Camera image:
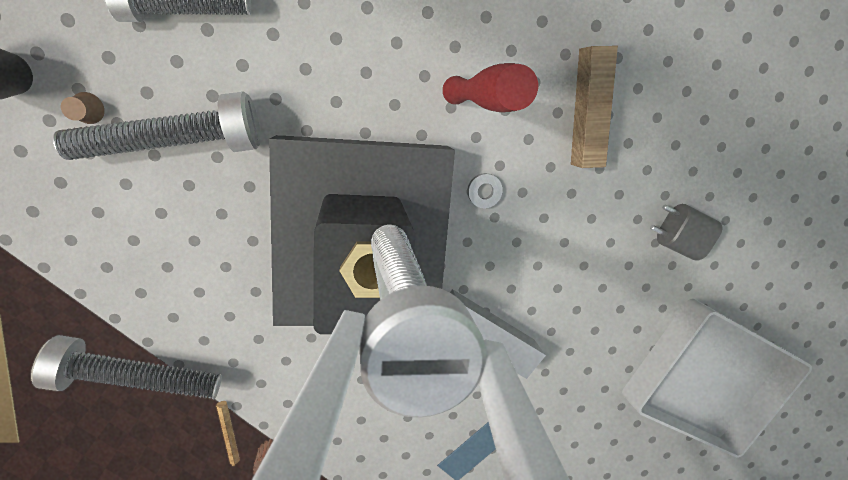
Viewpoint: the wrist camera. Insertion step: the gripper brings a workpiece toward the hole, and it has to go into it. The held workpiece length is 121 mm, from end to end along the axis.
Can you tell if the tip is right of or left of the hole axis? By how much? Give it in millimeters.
right, 11.6 mm
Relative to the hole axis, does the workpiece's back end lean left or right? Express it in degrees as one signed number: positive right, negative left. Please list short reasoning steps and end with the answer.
Tip at (389, 241)
50 mm back along its center line: (399, 276)
If it were straight, that would be at (397, 275)
The difference has a component of 1.6 px right
At about 2.28 px/mm, that's 1.6 / 2.28 = 0.7 mm
Its back end leans asin(0.7 / 50) = 1° that way, so its tip points left
Final answer: 1
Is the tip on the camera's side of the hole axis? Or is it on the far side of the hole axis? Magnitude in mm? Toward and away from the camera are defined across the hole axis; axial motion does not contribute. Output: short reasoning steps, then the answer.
Tip at (389, 241), hole at (372, 271)
Gap along the axis ≈ 0.3 mm
Pushed straight in, it lands at (389, 241)
Its miss has a component of 27.2 px towards the camera
Scale that way ≈ 1.72 px/mm
Offset = 27.2 / 1.72 = 15.8 mm
Final answer: camera's side, 15.8 mm
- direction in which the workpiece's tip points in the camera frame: [-0.15, -0.29, 0.94]
